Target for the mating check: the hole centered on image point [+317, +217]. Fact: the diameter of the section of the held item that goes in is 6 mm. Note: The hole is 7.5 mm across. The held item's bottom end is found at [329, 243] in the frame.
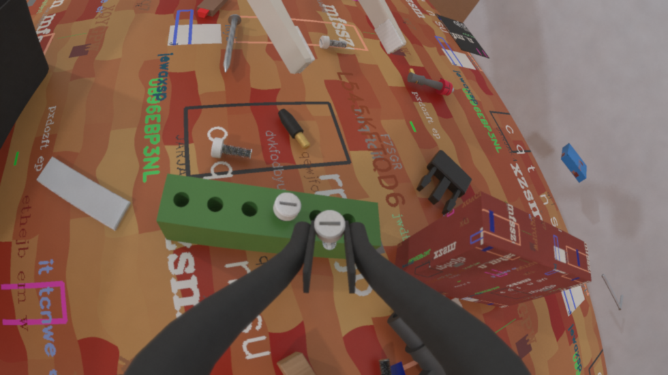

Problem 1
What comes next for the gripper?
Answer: Tilt the held item's upper end 18° right, pivoting on its tip. Move the held item 4.0 mm left and 14.6 mm up in the image. Then push it straight in.
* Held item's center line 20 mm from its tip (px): [329, 226]
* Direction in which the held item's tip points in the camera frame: [-0.02, 0.49, 0.87]
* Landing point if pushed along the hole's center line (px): [324, 247]
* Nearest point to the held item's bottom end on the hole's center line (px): [321, 211]
